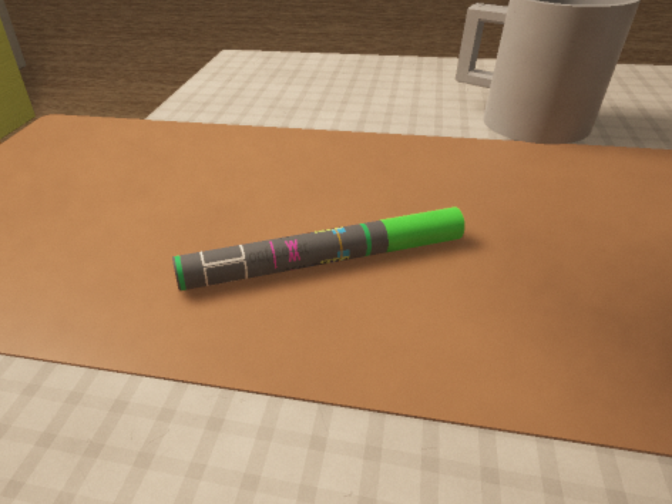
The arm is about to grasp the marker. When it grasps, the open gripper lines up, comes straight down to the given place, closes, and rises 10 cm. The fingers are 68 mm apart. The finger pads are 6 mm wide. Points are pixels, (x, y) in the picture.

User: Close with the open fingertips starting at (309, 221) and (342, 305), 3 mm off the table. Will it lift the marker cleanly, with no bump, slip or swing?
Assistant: Yes
